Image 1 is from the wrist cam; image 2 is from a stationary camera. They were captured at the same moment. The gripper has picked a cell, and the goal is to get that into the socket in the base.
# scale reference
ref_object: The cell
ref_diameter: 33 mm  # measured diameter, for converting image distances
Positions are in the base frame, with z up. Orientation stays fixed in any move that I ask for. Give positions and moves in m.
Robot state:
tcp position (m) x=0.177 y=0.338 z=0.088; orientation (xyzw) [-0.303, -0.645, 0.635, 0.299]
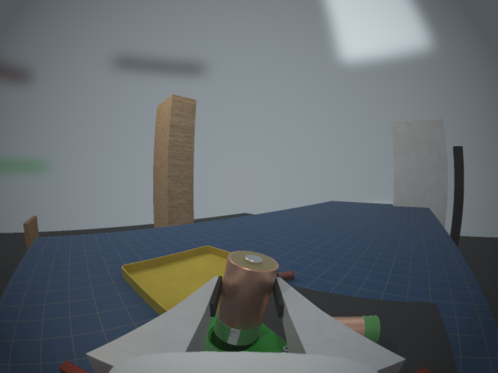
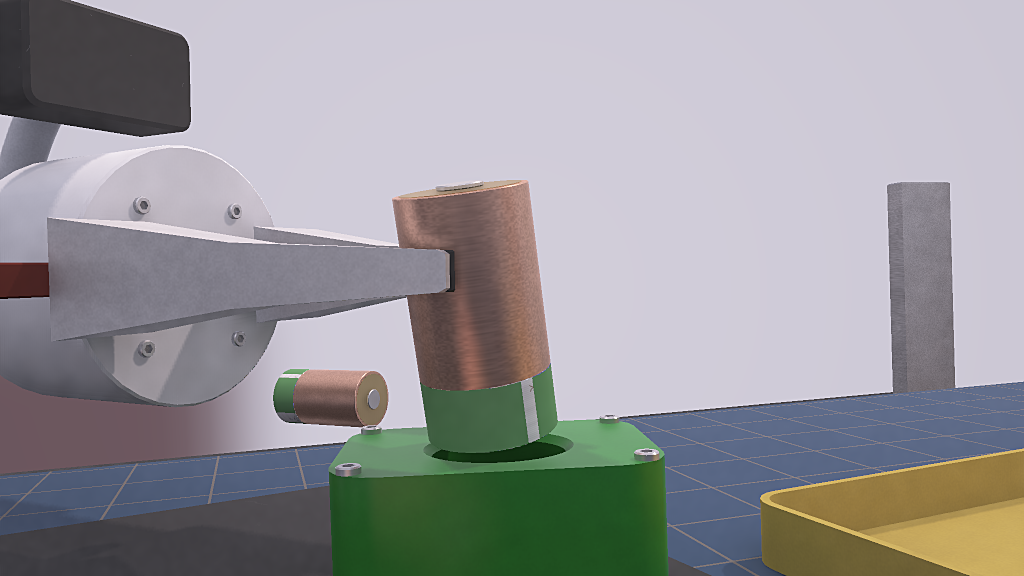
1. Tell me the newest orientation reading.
[-0.303, -0.645, 0.635, 0.299]
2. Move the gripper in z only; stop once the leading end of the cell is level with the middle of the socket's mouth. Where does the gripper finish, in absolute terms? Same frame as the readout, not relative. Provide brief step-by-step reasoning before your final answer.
Now at x=0.177 y=0.338 z=0.088
Move by x=0.000 y=0.000 z=-0.005
x: 0.177 + 0.000 = 0.177
y: 0.338 + 0.000 = 0.338
z: 0.088 - 0.005 = 0.083
Final answer: x=0.177 y=0.338 z=0.083
